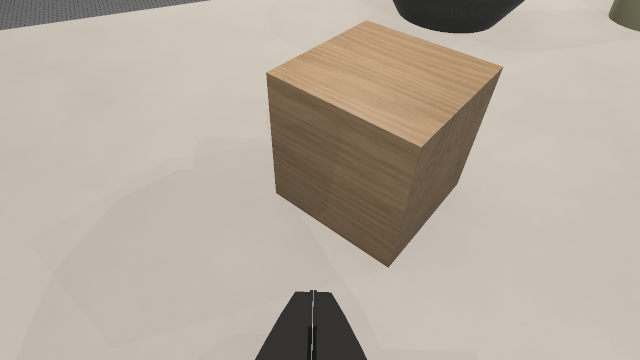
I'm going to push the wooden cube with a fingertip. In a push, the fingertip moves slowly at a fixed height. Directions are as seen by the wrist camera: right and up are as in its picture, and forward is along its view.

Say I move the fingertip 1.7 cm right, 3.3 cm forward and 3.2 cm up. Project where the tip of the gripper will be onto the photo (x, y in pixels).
(355, 209)

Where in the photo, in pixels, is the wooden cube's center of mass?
(376, 137)

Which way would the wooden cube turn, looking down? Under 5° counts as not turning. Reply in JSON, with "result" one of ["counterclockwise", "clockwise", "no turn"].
{"result": "no turn"}

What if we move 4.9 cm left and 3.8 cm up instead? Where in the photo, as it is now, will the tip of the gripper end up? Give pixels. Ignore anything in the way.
(164, 199)

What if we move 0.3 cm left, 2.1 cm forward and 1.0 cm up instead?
(304, 269)
